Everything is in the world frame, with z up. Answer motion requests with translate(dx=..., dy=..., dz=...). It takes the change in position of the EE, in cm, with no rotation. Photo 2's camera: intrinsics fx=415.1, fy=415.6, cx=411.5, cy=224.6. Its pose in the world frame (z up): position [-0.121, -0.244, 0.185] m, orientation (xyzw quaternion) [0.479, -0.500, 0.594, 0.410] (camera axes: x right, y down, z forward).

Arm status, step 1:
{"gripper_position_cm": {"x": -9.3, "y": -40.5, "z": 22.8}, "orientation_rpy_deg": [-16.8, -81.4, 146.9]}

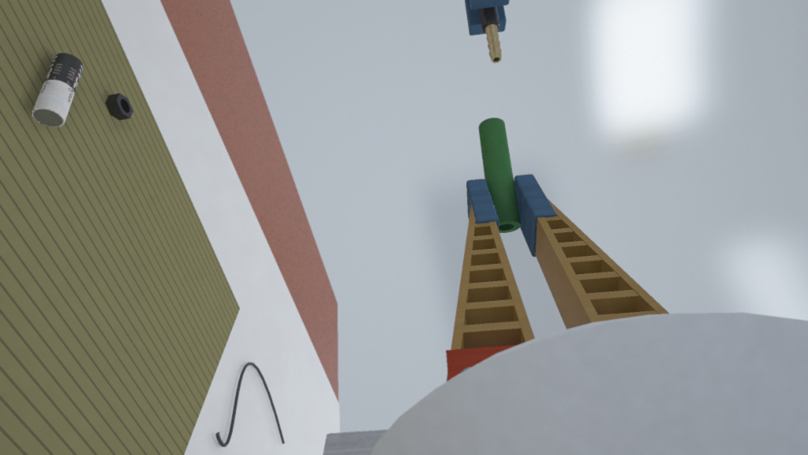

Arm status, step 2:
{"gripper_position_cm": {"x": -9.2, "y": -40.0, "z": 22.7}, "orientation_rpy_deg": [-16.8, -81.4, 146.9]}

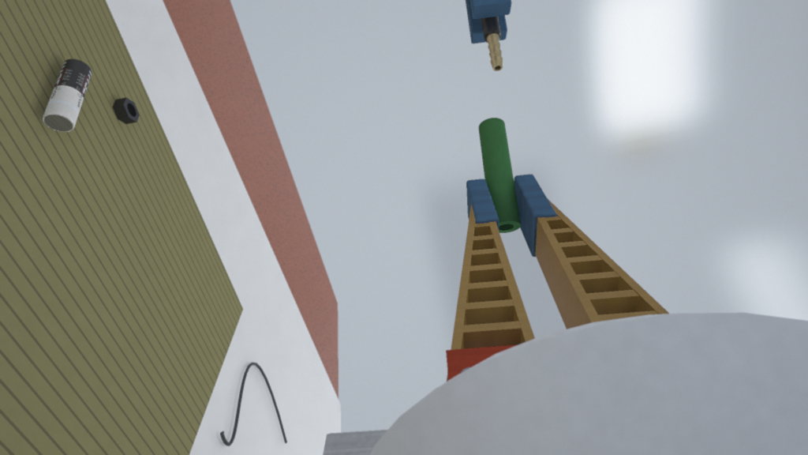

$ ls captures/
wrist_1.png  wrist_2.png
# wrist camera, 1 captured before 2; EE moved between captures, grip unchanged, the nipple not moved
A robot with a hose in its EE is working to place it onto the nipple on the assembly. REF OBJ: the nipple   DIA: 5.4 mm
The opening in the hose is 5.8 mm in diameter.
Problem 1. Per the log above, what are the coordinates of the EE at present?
{"x": -9.2, "y": -40.0, "z": 22.7}
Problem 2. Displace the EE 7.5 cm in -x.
translate(dx=-7.5, dy=0.0, dz=0.0)
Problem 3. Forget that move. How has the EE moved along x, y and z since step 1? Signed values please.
{"x": 0.1, "y": 0.5, "z": -0.1}
